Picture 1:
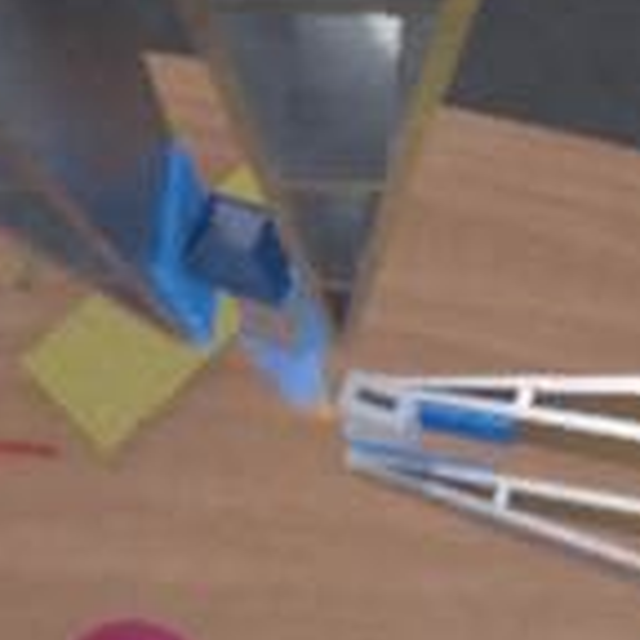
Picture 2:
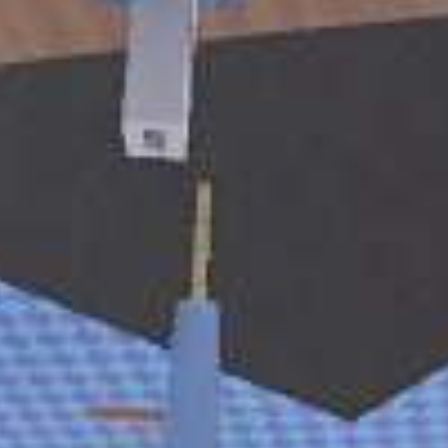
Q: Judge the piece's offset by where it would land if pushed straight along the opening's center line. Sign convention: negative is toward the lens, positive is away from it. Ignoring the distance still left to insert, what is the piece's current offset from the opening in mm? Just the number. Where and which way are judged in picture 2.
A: 9
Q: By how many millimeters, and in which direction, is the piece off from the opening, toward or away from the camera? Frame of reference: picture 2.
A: 9 mm away from the camera
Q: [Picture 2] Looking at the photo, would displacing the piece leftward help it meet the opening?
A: Yes
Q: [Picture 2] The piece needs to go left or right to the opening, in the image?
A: Left
